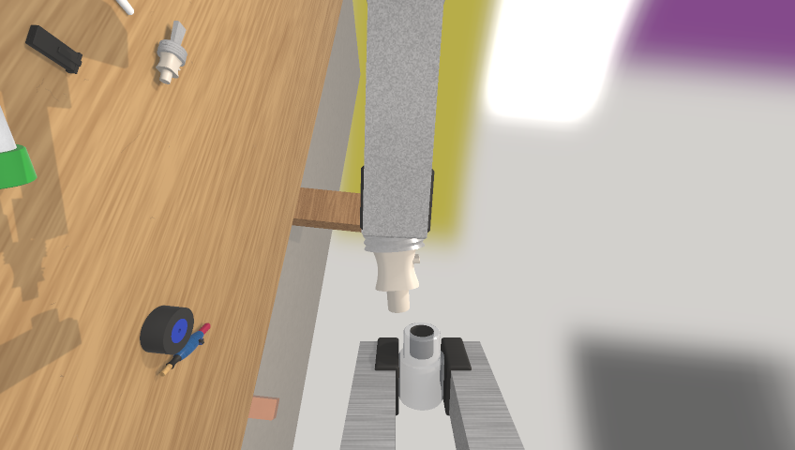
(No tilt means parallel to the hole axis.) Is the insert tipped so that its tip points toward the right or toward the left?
Its tip points toward the right.
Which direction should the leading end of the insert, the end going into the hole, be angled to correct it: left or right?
left
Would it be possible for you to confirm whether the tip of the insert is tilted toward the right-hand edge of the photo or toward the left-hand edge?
It is tilted toward the right-hand edge.
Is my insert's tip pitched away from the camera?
No.
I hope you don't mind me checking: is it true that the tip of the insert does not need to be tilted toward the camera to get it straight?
Yes
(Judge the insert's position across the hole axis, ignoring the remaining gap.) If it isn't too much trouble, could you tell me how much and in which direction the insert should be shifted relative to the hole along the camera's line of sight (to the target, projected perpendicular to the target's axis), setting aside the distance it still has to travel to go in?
3 mm away from the camera
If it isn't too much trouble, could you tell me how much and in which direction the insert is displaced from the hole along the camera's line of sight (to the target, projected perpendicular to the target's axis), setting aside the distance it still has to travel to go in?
3 mm toward the camera
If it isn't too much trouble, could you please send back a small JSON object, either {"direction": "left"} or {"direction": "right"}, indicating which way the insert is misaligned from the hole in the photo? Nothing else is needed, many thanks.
{"direction": "left"}
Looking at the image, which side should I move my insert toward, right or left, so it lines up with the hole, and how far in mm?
Right, 8 mm
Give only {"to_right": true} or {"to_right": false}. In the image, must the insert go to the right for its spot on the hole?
{"to_right": true}
